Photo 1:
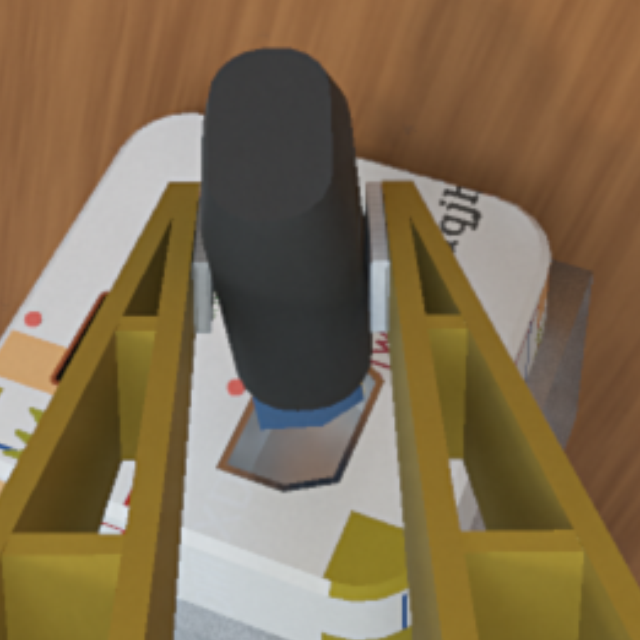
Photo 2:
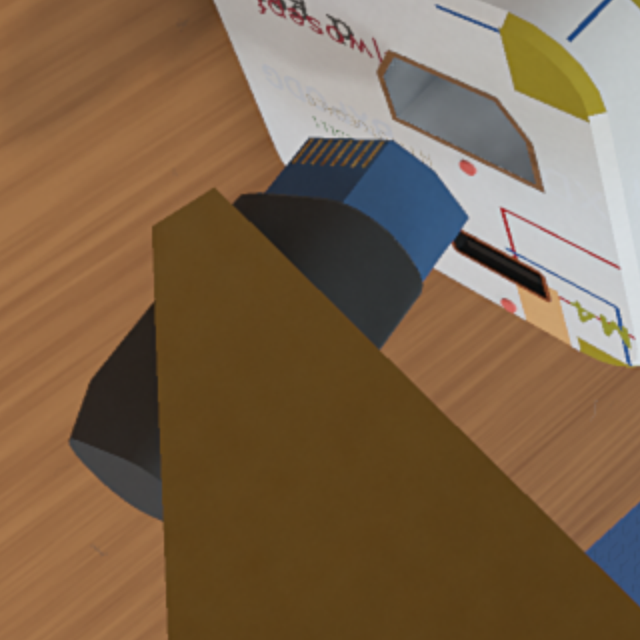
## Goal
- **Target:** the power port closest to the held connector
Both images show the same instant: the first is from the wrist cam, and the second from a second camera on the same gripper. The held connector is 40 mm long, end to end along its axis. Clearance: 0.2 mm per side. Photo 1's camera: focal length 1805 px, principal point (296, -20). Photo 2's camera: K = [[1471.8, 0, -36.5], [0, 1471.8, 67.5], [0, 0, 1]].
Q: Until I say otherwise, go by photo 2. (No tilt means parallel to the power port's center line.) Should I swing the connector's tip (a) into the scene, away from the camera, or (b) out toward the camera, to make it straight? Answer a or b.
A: b
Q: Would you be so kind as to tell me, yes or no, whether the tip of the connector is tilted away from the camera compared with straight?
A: Yes
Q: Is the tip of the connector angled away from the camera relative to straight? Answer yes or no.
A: yes
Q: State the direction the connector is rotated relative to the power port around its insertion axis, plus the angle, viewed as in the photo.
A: counterclockwise, 23°
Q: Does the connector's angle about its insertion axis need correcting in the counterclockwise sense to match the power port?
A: No.
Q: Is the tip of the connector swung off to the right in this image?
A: No.
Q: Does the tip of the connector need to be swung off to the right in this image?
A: Yes.
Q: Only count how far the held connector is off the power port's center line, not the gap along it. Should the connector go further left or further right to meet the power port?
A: right
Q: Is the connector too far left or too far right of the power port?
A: left
